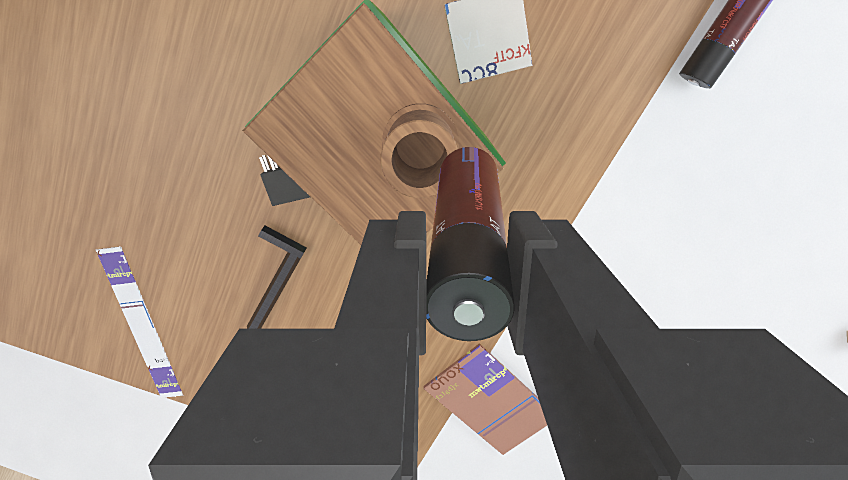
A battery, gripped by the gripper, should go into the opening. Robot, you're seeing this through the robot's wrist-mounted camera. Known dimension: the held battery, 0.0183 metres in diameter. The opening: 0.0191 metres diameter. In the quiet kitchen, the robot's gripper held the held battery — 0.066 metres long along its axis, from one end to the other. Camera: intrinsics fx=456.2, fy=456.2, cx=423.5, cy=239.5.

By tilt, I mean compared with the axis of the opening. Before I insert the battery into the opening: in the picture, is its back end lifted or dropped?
Dropped
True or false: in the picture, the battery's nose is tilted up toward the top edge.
True
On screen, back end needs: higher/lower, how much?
Higher, 10.7°
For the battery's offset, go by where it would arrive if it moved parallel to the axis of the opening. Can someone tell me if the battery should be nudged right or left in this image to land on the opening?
It should be nudged left.
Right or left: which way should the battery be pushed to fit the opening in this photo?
It should be pushed to the left.
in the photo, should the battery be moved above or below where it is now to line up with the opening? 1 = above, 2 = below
1
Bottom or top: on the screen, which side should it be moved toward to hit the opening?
top
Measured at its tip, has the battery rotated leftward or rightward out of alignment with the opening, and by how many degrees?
Rightward, 4.6°
